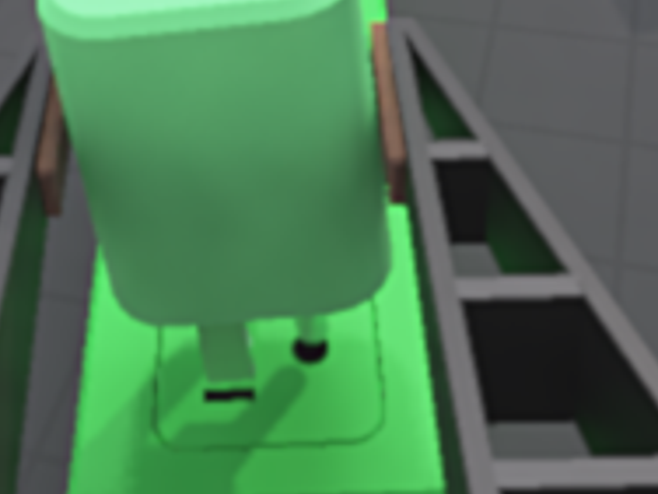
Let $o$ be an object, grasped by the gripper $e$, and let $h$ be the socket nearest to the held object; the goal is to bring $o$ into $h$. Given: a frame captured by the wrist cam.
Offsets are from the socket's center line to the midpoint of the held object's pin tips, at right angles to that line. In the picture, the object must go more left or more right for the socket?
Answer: More left
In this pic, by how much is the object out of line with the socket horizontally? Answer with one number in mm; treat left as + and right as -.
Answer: -1 mm
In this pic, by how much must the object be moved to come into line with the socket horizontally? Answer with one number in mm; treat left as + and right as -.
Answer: +1 mm
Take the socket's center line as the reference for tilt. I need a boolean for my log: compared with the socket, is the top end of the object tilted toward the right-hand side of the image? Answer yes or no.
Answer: no
